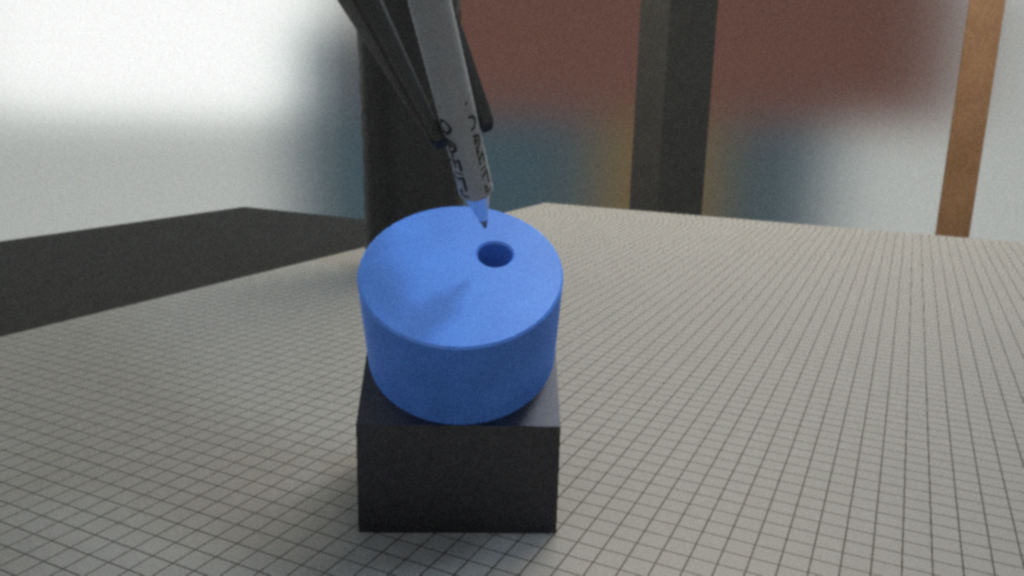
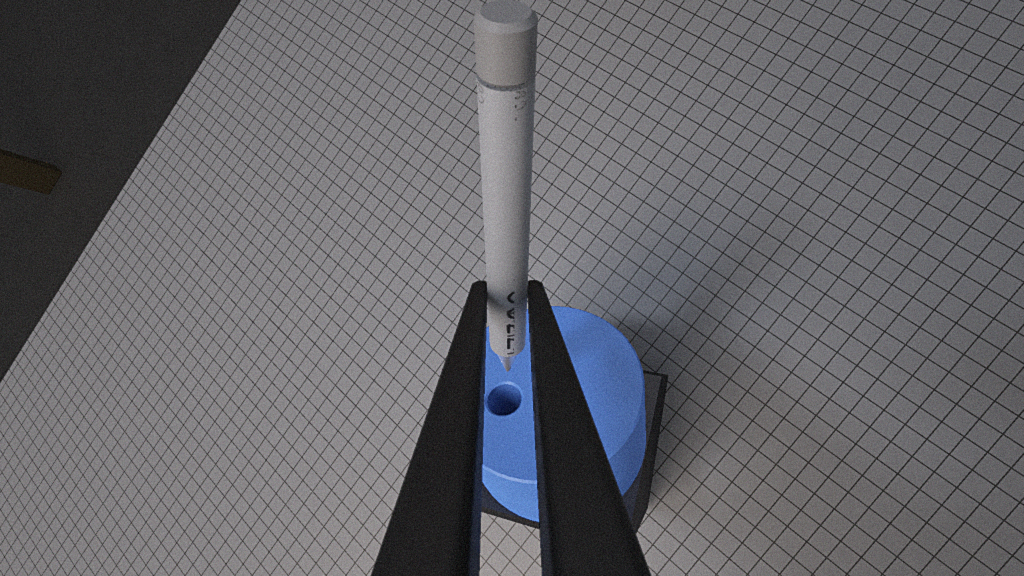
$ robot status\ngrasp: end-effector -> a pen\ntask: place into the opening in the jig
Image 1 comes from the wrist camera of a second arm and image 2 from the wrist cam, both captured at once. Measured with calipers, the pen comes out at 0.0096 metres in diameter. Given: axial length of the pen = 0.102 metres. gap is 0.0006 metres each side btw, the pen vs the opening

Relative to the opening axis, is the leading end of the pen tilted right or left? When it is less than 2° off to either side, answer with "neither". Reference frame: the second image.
Left
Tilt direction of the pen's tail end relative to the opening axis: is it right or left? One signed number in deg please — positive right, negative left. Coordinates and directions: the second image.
+10
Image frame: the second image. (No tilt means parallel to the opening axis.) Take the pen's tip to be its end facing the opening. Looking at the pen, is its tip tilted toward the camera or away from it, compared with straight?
away
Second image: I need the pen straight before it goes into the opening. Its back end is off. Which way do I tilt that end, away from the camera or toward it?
Away from the camera.
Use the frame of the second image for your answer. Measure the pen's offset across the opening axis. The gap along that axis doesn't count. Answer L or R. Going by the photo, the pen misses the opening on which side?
R
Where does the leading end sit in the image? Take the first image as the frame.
[485, 227]
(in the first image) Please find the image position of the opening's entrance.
[494, 253]
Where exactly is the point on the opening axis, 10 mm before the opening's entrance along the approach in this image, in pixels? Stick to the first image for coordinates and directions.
[495, 229]
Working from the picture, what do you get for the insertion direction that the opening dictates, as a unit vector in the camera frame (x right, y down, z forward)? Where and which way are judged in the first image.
[-0.04, 0.70, 0.71]
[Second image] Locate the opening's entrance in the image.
[503, 398]
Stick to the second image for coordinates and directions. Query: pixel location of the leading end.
[507, 370]
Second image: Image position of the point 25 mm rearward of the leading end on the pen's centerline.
[507, 318]
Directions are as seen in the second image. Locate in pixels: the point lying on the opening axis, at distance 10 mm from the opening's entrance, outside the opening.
[496, 382]
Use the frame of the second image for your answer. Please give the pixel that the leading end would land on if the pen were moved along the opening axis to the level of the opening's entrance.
[516, 392]
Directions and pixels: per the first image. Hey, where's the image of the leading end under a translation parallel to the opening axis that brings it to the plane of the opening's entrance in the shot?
[484, 260]
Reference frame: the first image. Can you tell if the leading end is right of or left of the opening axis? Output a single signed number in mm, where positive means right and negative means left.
-3.0
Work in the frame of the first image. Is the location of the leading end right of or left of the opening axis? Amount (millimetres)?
3.0 mm left
